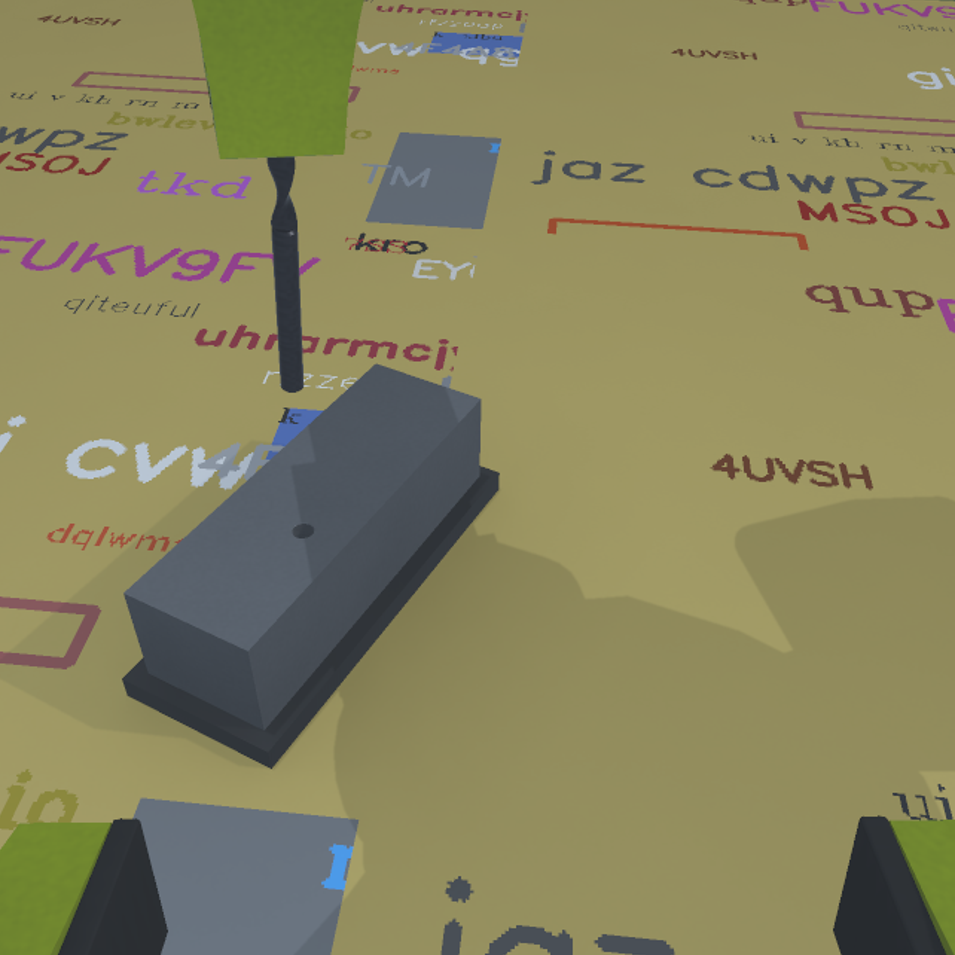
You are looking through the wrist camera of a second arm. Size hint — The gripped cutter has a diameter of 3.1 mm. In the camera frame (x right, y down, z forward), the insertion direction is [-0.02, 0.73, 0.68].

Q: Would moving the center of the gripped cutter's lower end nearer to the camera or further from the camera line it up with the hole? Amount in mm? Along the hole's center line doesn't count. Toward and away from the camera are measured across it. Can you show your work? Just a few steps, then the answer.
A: Lower end at (292, 386), hole at (302, 530)
Gap along the axis ≈ 28.3 mm
Pushed straight in, it lands at (311, 538)
Its miss has a component of 8.4 px nearer to the camera
Scale that way ≈ 4.39 px/mm
Offset = 8.4 / 4.39 = 1.9 mm
Answer: 1.9 mm further
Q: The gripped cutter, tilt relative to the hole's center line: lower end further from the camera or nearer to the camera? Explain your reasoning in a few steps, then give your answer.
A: Lower end at (292, 386)
30 mm back along its center line: (282, 184)
If it were straight, that would be at (265, 174)
The difference has a component of 10.0 px nearer to the camera
At about 3.77 px/mm, that's 10.0 / 3.77 = 2.7 mm
Its tail end leans asin(2.7 / 30) = 5° that way, so its lower end points further from the camera
Answer: further
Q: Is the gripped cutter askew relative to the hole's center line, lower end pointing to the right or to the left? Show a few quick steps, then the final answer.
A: Lower end at (292, 386)
30 mm back along its center line: (282, 184)
If it were straight, that would be at (265, 174)
The difference has a component of 15.0 px to the right
At about 8.76 px/mm, that's 15.0 / 8.76 = 1.7 mm
Its tail end leans asin(1.7 / 30) = 3° that way, so its lower end points to the left
Answer: left
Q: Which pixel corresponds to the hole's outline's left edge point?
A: (292, 531)
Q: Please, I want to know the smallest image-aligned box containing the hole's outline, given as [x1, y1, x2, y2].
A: [292, 523, 313, 537]
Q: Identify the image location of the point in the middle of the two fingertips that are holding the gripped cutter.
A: (271, 117)
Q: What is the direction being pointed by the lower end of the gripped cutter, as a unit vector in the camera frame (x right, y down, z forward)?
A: [-0.09, 0.68, 0.73]
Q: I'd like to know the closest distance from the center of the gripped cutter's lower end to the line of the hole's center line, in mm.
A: 2.2
